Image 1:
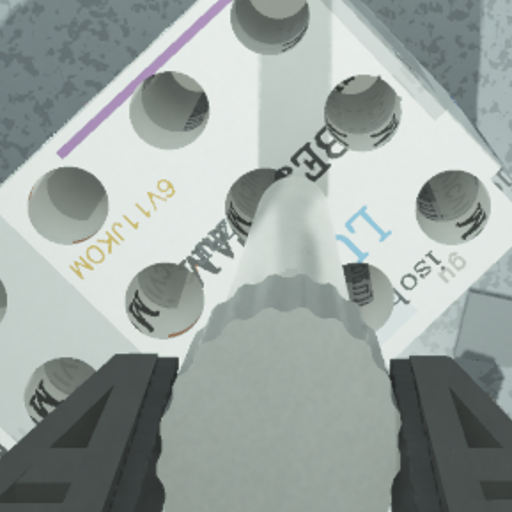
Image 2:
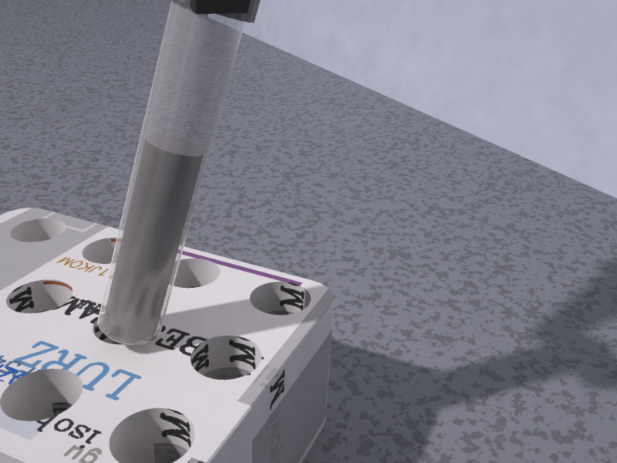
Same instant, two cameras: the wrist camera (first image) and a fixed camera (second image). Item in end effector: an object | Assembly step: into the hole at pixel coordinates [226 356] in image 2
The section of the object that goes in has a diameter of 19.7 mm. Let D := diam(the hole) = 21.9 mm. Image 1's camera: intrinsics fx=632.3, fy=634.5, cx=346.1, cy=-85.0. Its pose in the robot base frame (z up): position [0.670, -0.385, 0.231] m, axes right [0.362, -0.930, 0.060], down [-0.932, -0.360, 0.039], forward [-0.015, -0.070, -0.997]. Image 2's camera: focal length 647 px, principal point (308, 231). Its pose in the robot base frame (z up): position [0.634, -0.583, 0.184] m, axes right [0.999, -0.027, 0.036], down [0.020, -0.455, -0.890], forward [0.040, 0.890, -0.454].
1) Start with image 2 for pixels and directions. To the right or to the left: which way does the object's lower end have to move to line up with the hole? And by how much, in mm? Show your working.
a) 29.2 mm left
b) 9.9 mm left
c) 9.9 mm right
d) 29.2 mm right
Leading end at (128, 328), hole at (226, 356)
Gap along the axis ≈ 3.8 mm
Pushed straight in, it lands at (130, 338)
Its miss has a component of 94.8 px to the left
Scale that way ≈ 3.25 px/mm
Offset = 94.8 / 3.25 = 29.2 mm
Final answer: d
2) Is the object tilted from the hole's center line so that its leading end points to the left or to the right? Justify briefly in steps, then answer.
Leading end at (128, 328)
50 mm back along its center line: (165, 184)
If it were straight, that would be at (112, 182)
The difference has a component of 51.6 px to the right
At about 3.6 px/mm, that's 51.6 / 3.6 = 14.3 mm
Its tail end leans asin(14.3 / 50) = 17° that way, so its leading end points to the left
Final answer: Left
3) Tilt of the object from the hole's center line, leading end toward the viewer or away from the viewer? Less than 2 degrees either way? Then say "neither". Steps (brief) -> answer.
If it were straight, the object would be seen about 55° from end-on
It's seen about 58° from end-on
Its tail end leans 58 - 55 = 3° away from the viewer, so its leading end points toward the viewer
Final answer: Toward
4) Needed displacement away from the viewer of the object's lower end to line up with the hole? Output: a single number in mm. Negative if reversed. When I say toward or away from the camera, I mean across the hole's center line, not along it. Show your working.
Image 2: leading end at (128, 328), hole at (226, 356)
Image 1: leading end at (293, 214), hole at (362, 113)
Let g be the gap along the axis, d the offset away from image 2's camera, and s the offset to the right in image 2
s ≈ -29.2 mm
In image 2 it looks 10.2 mm out along the axis: 0.79 g + 0.61 d + 0.06 s = 10.2
In image 1 it looks -25.0 mm across the axis (right is positive): -0.91 d + 0.4 s = -25.0
Solving: g = 3.8 mm, d = 14.6 mm
Final answer: -14.6
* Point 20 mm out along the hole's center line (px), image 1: (369, 141)
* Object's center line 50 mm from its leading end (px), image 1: (290, 266)
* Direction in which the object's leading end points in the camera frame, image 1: [-0.07, 0.25, 0.97]
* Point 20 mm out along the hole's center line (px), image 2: (224, 302)
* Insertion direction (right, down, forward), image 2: [-0.04, 0.89, 0.45]
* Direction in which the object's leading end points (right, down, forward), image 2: [-0.31, 0.89, 0.34]
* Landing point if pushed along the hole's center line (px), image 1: (293, 207)
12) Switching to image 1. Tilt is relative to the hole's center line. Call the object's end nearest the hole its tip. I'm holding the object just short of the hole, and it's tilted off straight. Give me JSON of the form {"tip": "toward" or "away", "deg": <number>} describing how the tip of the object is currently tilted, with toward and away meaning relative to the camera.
{"tip": "away", "deg": 17}
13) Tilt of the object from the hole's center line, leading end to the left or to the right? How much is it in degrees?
Left, 2 degrees
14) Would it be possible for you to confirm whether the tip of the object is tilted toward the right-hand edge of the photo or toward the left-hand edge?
It is tilted toward the left-hand edge.
